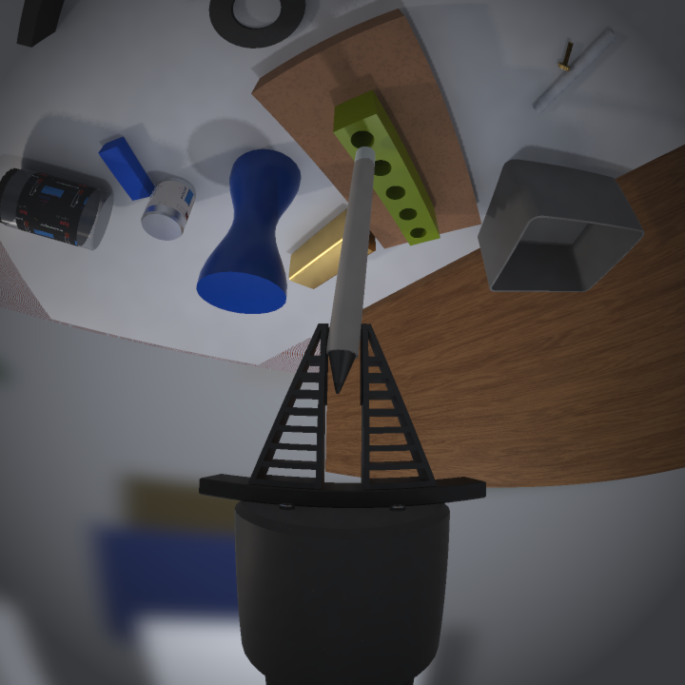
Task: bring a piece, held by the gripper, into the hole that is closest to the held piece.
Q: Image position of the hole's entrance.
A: [362, 140]

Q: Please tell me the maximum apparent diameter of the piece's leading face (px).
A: 16

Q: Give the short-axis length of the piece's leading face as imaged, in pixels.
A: 13

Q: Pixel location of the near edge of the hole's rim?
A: [361, 130]

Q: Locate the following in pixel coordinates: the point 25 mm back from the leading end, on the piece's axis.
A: [363, 177]

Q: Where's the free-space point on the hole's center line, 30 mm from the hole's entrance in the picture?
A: [364, 169]

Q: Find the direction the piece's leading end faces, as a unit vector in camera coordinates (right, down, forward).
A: [0.11, -0.91, 0.41]

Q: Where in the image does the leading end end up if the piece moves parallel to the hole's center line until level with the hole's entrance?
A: [365, 147]

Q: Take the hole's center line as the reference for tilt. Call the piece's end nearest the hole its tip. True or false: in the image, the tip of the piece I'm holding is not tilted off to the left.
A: True

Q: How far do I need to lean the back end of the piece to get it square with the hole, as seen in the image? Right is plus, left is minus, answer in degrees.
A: 5°

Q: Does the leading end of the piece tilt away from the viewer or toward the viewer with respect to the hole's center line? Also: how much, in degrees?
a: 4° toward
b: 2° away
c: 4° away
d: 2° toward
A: c

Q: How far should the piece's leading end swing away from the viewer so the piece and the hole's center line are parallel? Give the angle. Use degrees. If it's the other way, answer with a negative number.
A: -4

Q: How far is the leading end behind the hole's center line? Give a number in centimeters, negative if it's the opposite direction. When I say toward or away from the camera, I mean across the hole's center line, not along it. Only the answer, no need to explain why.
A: +0.57
